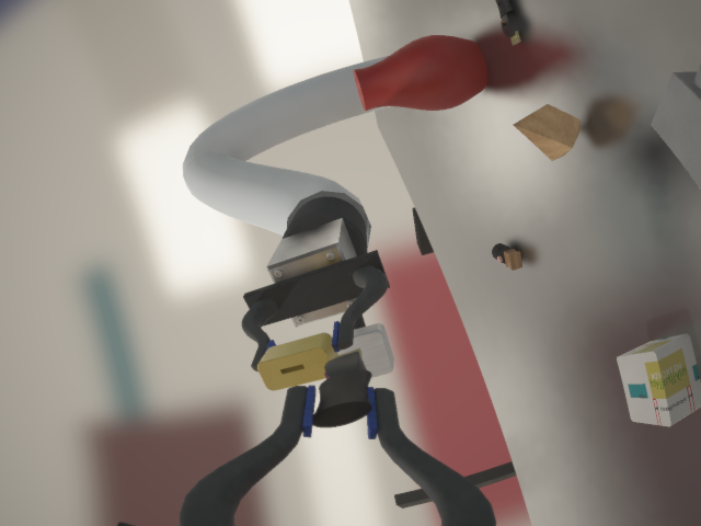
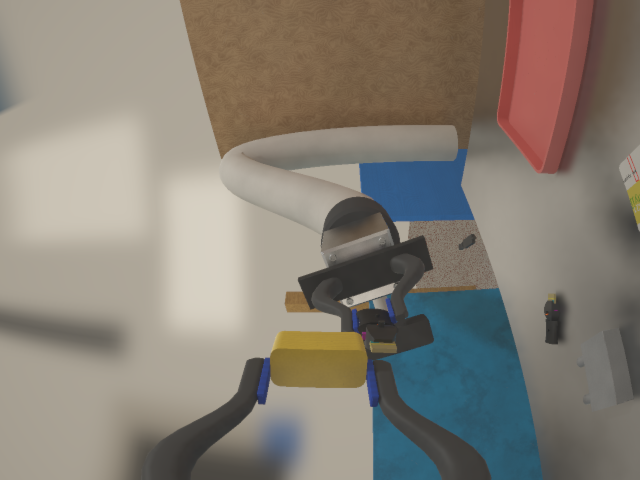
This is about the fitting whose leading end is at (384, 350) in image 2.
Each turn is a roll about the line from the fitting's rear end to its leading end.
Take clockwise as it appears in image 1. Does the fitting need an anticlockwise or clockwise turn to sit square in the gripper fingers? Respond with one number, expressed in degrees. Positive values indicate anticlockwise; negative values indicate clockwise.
-24

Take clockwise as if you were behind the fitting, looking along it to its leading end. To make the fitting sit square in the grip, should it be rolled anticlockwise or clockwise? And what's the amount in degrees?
24° clockwise

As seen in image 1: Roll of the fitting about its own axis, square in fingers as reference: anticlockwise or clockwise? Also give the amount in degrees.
24° anticlockwise

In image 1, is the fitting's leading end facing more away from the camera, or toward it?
Away
